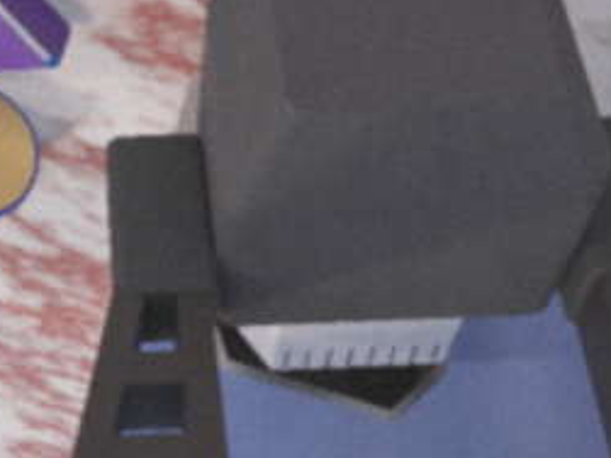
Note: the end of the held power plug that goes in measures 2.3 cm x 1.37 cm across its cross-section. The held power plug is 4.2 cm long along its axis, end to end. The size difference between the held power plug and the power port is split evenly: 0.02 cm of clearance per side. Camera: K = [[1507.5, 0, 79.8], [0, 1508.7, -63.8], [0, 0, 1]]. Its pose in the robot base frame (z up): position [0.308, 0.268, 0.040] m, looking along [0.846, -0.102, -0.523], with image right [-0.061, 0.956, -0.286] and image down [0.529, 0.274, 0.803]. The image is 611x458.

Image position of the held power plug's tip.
[346, 300]

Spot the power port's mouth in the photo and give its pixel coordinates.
[323, 317]

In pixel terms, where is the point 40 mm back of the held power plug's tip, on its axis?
[408, 50]

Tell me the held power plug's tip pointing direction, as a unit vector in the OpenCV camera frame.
[0.01, 0.66, 0.75]

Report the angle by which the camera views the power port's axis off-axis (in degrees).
22 degrees

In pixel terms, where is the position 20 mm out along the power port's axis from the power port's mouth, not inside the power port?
[368, 245]

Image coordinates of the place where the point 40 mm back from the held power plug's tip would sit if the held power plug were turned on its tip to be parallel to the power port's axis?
[459, 125]

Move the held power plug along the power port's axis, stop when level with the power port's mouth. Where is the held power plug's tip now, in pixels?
[337, 313]

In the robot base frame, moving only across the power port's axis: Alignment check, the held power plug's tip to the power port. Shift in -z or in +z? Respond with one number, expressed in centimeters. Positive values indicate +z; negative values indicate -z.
0.08

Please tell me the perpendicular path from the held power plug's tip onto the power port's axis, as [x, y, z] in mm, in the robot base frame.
[0.0, -1.3, 0.8]

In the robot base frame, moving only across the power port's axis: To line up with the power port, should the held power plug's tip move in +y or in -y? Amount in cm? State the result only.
-y, 0.13 cm

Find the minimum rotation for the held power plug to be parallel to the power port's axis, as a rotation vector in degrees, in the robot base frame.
[0, 8, -7]

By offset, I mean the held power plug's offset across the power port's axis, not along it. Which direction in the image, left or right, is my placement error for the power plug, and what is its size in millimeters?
Right, 1.5 mm

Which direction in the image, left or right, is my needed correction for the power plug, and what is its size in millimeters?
Left, 1.5 mm

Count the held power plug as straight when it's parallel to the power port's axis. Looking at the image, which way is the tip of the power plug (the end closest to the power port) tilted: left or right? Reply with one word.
right

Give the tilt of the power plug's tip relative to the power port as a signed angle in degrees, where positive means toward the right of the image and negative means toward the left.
+4°

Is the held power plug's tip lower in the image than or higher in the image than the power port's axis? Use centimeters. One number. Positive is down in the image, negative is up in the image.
-0.04

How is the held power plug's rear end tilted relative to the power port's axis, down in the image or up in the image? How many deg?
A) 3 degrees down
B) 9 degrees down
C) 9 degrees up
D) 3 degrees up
C

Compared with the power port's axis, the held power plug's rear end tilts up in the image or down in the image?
Up

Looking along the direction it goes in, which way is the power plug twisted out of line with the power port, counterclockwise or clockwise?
It's twisted 19° counterclockwise out of line.

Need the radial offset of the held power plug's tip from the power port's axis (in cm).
0.15 cm
